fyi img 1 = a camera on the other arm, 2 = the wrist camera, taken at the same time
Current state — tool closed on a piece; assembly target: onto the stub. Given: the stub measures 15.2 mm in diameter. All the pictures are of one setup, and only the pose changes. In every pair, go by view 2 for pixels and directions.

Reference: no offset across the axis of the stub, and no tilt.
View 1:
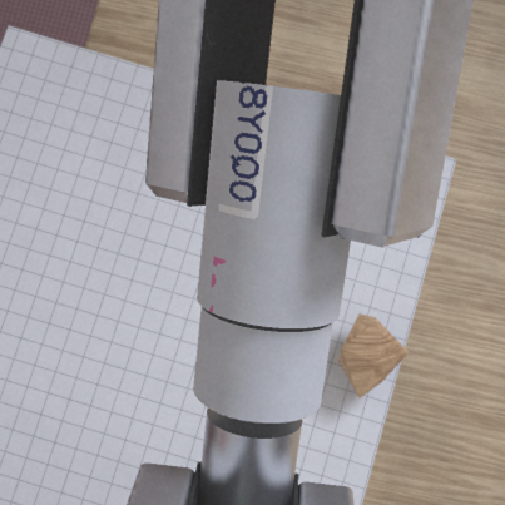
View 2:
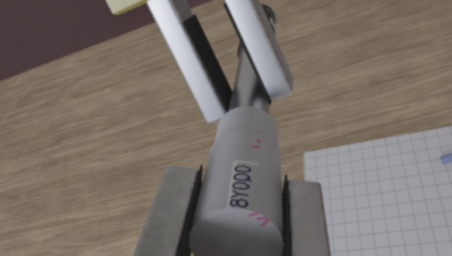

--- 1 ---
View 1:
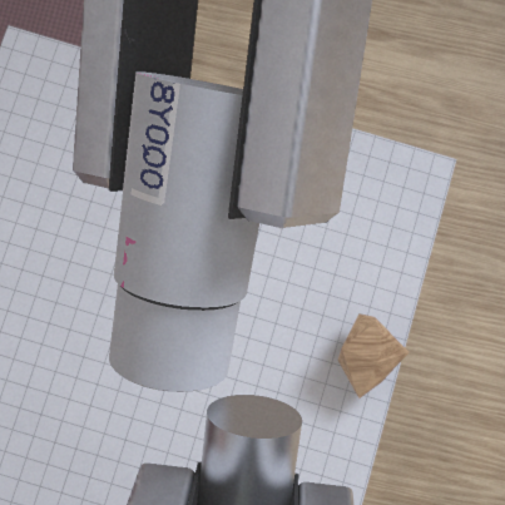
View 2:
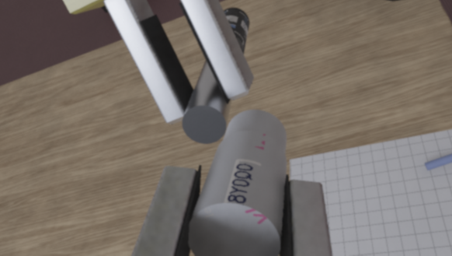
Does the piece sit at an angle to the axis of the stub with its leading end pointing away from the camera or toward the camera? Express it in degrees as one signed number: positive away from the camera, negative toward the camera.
0.7

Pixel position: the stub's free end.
[204, 125]

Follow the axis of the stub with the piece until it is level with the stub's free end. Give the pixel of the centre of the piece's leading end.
[256, 131]

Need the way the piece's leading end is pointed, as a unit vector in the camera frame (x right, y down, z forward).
[0.13, -0.37, 0.92]

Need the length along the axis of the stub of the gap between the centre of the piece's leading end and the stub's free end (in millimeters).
3.0
